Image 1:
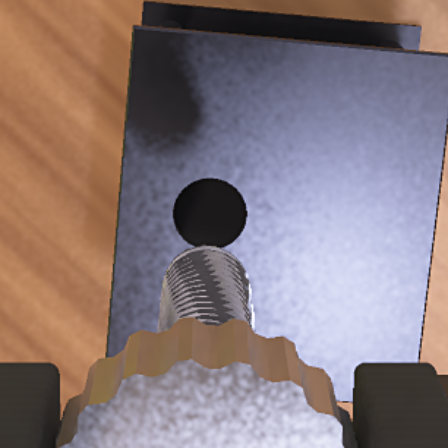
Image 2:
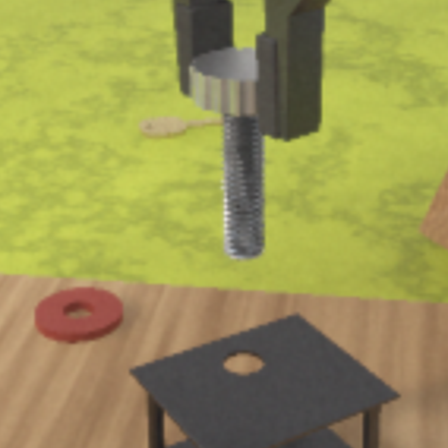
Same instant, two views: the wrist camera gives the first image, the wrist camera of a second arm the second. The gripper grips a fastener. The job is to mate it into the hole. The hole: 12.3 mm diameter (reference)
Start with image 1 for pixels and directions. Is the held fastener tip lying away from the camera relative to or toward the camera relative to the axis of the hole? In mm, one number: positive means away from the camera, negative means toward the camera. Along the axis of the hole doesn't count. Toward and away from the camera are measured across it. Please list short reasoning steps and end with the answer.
Image 1: tip at (206, 286), hole at (209, 214)
Image 2: tip at (244, 251), hole at (243, 361)
Let g be the gap along the axis, d the offset away from image 1's camera, and s the offset to the right in image 1
s ≈ -0.6 mm
In image 1 it looks 9.6 mm out along the axis: 0.29 g + 0.96 d + 0.01 s = 9.6
In image 2 it looks 31.4 mm out along the axis: 0.83 g - 0.33 d - 0.44 s = 31.4
Solving: g = 37.0 mm, d = -1.2 mm
Answer: -1.2
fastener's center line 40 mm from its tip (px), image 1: (206, 424)
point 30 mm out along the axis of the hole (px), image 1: (210, 276)
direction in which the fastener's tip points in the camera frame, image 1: [0.00, -0.15, 0.99]
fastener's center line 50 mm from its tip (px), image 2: (243, 88)
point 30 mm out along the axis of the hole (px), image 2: (242, 274)
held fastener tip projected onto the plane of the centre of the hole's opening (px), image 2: (245, 359)
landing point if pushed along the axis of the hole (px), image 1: (206, 207)
